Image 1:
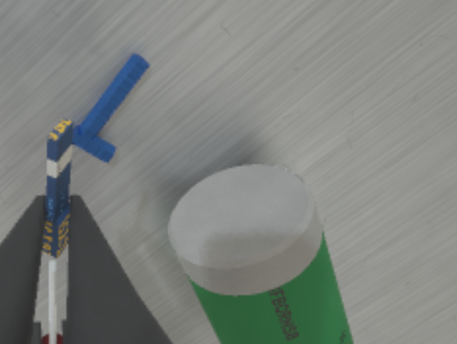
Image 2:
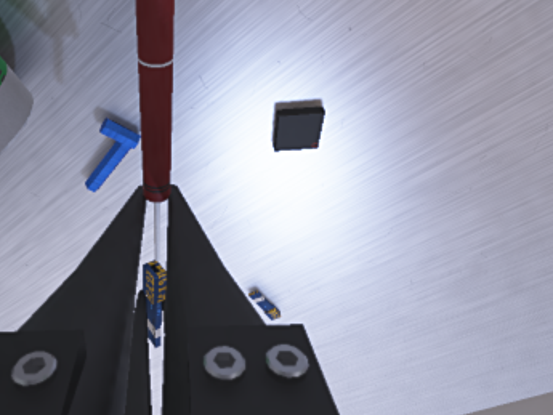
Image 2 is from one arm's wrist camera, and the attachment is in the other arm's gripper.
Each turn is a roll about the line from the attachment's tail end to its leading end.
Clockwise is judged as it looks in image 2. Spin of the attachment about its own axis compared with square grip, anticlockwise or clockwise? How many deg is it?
anticlockwise, 27°
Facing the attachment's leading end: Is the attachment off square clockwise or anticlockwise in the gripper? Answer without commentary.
anticlockwise
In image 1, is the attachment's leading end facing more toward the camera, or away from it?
away
